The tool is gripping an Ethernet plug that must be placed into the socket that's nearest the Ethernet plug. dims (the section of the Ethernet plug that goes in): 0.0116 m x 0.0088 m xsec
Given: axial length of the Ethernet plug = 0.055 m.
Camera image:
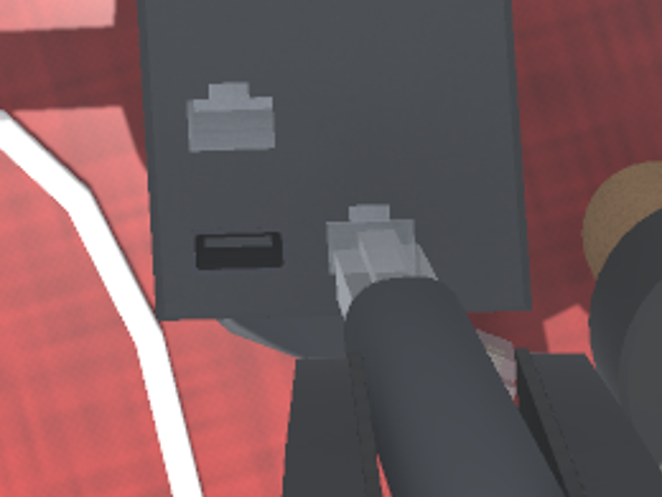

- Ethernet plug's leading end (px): (377, 270)
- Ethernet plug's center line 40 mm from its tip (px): (463, 471)
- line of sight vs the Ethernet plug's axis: 29 degrees
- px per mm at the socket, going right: 7.0
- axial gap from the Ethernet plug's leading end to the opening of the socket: 8 mm
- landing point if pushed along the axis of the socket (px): (371, 241)
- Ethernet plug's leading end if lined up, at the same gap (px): (377, 275)
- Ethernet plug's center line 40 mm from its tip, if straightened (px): (422, 475)
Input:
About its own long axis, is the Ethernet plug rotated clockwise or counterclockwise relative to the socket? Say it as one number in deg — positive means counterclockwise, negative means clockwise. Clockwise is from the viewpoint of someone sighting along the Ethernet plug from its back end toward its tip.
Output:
0
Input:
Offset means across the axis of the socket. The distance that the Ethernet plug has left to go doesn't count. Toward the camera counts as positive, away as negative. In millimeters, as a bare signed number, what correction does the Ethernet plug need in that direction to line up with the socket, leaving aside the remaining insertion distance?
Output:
-1
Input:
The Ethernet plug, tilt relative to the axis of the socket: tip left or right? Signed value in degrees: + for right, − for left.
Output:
-6
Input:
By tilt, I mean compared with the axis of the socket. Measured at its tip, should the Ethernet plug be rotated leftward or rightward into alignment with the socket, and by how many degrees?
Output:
Rightward, 6°
